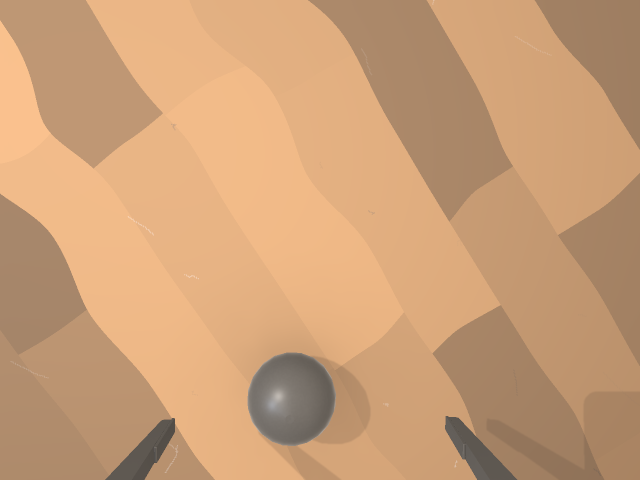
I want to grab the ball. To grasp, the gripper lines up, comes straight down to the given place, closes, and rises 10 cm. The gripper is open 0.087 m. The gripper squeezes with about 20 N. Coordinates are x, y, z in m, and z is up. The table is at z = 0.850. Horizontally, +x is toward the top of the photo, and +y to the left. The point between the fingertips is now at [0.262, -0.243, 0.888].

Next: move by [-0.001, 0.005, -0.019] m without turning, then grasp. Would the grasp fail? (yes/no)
no
